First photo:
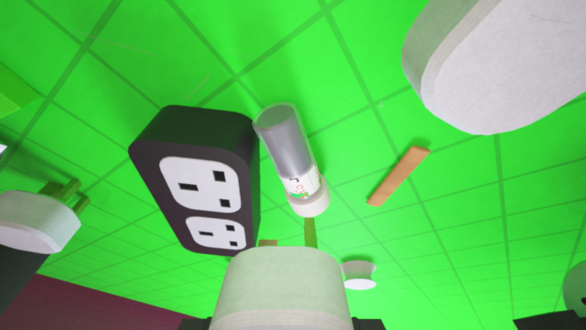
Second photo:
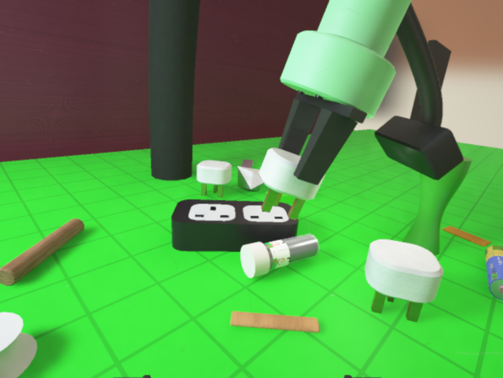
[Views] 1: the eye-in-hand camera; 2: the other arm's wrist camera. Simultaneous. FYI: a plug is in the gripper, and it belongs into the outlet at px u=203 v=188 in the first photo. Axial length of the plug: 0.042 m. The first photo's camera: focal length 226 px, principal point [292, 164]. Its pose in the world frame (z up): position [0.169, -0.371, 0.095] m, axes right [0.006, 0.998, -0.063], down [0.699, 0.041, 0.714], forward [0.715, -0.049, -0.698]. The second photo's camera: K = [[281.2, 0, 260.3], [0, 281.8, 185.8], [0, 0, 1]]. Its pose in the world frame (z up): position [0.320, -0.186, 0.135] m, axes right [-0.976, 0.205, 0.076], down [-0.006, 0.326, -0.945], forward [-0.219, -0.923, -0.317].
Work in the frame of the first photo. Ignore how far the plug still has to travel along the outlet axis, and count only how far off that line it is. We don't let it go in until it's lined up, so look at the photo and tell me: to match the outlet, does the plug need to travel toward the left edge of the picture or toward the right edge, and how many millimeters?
Toward the left edge, 42.6 mm
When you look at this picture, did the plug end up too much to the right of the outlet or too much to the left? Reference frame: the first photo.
right
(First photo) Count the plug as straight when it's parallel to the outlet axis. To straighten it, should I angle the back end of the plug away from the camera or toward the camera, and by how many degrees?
Away from the camera, 17 degrees
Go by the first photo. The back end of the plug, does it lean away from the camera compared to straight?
No
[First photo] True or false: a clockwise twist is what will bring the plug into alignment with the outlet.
True
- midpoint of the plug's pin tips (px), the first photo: [286, 241]
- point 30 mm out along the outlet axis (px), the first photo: [178, 246]
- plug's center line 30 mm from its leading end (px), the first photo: [283, 316]
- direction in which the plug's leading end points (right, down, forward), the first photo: [0.00, -0.48, 0.88]
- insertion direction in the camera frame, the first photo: [0.06, -0.71, 0.70]
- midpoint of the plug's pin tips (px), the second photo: [275, 208]
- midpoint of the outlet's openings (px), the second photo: [265, 213]
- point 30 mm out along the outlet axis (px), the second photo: [268, 182]
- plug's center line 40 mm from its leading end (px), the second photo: [296, 161]
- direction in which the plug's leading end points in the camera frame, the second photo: [-0.37, 0.88, 0.30]
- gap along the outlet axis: 23.5 mm
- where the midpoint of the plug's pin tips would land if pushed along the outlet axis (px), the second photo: [272, 235]
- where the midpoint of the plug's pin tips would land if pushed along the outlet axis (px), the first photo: [289, 197]
